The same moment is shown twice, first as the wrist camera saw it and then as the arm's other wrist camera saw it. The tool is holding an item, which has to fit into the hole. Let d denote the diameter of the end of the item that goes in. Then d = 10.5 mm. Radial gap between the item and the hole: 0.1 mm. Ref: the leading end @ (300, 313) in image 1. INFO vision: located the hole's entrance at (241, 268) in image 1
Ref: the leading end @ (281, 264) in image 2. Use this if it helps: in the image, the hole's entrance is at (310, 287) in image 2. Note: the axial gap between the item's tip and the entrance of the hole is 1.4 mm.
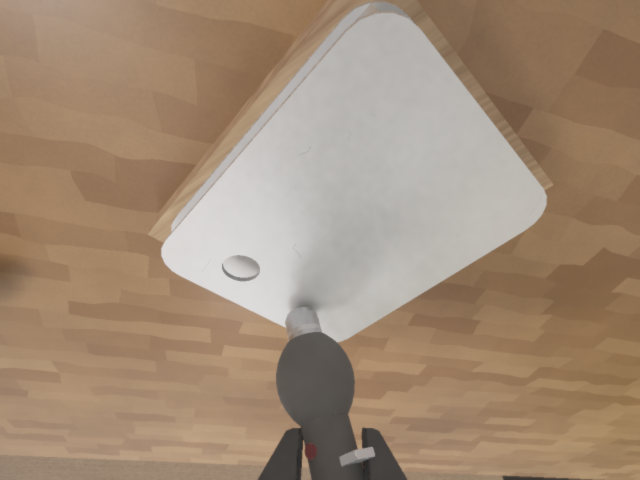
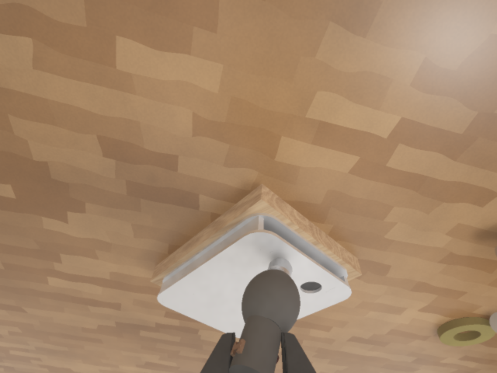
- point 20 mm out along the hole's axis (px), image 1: (229, 327)
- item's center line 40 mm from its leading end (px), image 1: (332, 451)
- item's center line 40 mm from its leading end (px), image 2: (258, 348)
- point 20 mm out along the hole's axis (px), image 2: (315, 328)
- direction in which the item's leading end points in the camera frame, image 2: [0.26, -0.47, 0.84]
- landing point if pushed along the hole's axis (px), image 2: (281, 262)
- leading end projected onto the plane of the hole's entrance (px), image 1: (300, 310)
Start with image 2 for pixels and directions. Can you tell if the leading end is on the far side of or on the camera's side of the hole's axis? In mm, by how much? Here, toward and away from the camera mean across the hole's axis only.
camera's side, 21.6 mm
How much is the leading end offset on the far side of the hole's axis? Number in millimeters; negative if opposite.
-21.6
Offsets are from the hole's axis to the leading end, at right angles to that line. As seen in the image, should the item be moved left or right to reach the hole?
Right
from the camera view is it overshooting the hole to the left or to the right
to the left
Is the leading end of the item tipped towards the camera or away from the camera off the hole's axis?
away
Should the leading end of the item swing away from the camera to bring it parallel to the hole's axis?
no
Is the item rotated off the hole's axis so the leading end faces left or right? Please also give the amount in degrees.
right, 11°
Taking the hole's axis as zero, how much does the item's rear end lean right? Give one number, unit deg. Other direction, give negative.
-11
